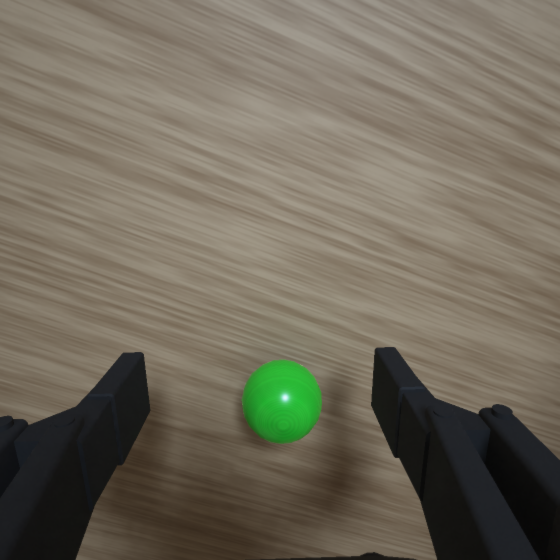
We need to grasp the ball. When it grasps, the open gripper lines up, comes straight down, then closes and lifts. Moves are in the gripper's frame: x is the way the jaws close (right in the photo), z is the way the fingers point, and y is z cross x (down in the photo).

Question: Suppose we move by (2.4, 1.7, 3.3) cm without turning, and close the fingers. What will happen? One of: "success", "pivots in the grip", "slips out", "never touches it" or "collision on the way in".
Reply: success
